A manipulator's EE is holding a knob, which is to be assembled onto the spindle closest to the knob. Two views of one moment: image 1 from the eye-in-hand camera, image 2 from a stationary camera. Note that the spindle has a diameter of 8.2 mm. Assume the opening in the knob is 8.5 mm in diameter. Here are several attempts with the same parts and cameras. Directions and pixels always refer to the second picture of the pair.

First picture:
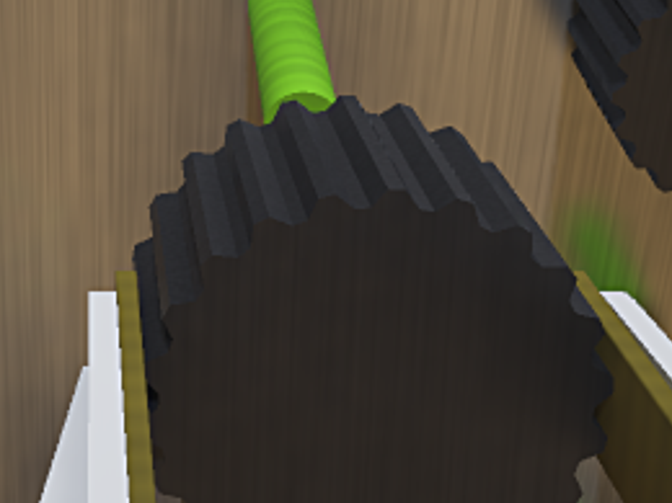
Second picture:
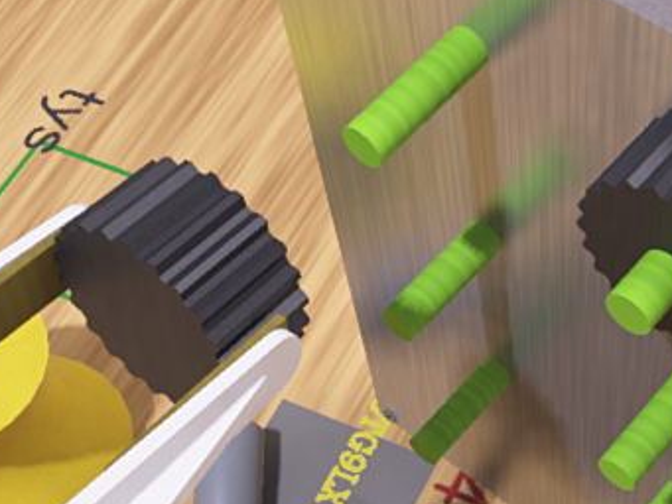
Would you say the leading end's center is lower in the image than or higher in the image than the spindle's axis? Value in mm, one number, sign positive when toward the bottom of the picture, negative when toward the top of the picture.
-2.5
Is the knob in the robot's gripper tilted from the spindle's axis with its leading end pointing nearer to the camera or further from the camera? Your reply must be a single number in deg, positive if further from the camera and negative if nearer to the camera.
10
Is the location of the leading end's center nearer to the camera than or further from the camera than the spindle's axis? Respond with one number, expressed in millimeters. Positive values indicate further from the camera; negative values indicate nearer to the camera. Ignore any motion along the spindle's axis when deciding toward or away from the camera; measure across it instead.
-2.2
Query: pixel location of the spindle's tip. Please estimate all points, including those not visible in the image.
[361, 147]
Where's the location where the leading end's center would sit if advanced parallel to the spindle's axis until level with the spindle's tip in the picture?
[354, 132]

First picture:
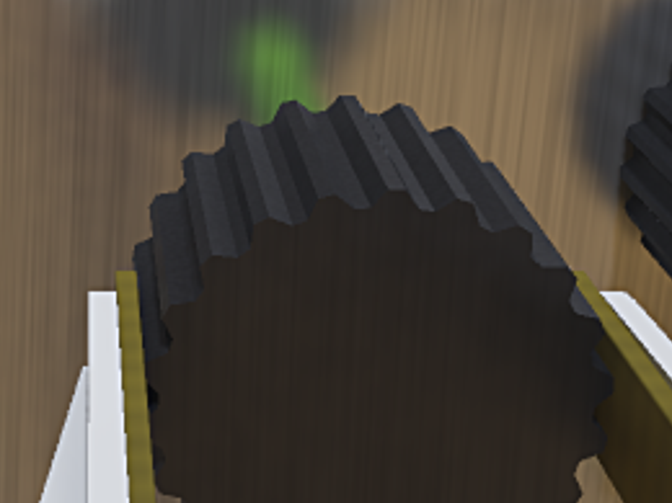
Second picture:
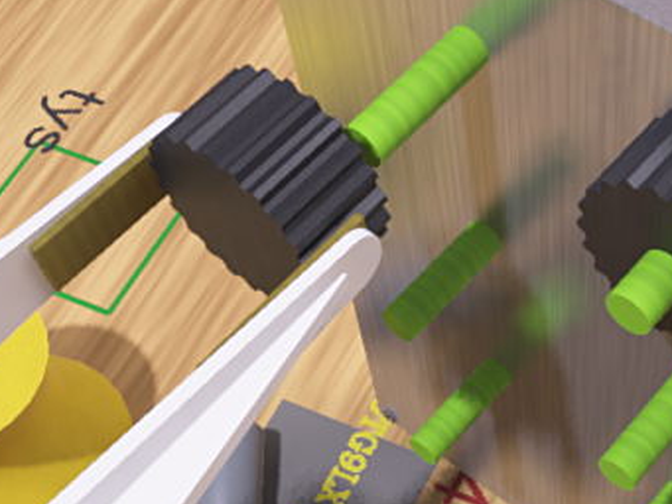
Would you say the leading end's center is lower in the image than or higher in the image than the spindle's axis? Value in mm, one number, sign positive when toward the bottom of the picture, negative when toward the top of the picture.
-4.8
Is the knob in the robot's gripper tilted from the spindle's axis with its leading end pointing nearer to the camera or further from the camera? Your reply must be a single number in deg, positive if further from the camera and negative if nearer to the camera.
0
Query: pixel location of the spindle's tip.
[361, 147]
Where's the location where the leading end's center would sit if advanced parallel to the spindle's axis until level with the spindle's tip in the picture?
[342, 124]

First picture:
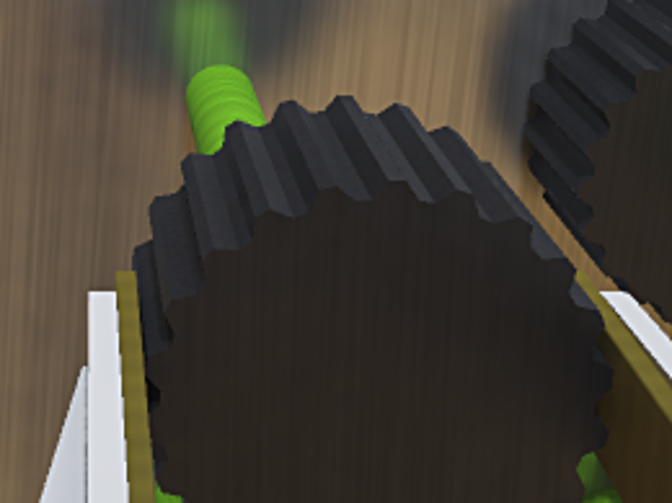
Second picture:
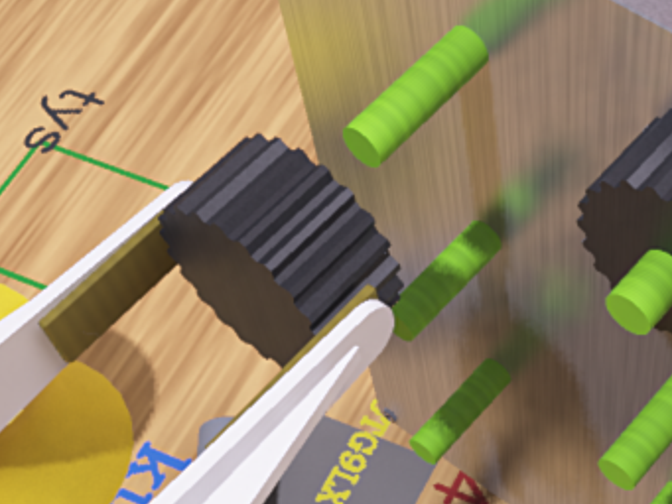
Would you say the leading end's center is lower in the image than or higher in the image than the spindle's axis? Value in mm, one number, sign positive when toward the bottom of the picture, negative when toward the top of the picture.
4.1
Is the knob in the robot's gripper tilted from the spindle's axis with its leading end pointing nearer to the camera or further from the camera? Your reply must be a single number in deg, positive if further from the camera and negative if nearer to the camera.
1
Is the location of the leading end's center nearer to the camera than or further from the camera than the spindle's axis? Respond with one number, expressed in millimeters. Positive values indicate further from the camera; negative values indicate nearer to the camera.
-2.4
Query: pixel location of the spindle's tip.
[361, 147]
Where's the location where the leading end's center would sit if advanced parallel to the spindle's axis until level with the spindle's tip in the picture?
[383, 162]

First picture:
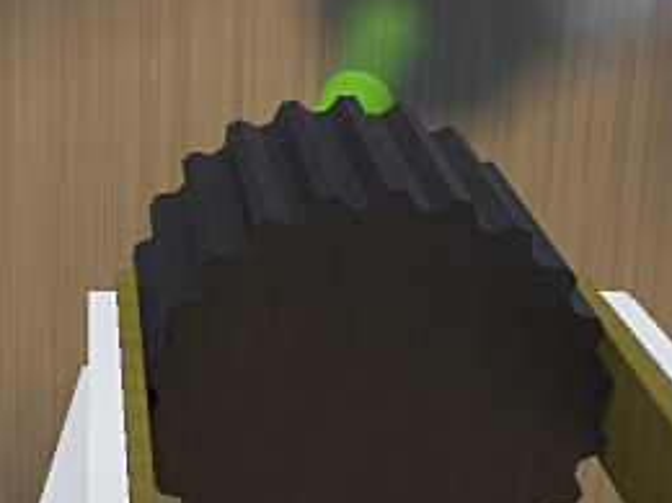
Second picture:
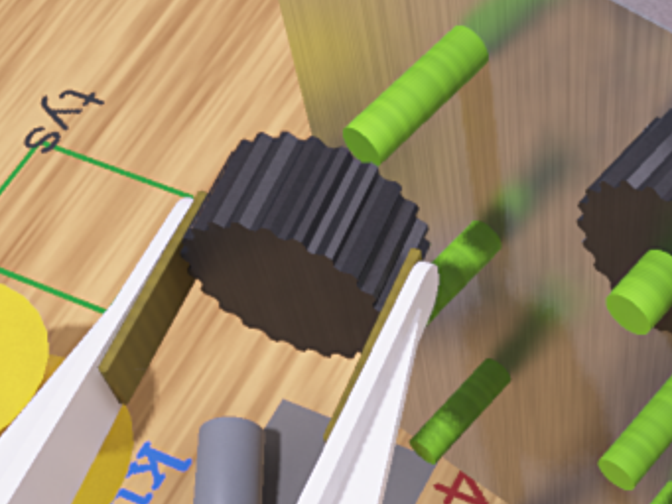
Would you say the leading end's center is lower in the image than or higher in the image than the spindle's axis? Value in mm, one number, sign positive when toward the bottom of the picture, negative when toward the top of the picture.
3.3
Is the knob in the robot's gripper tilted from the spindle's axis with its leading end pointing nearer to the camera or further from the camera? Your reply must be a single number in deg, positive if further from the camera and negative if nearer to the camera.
10
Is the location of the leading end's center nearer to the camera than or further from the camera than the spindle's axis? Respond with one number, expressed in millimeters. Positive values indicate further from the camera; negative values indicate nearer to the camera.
-0.4
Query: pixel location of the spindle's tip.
[361, 147]
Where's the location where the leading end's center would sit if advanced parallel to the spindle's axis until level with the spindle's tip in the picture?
[376, 162]
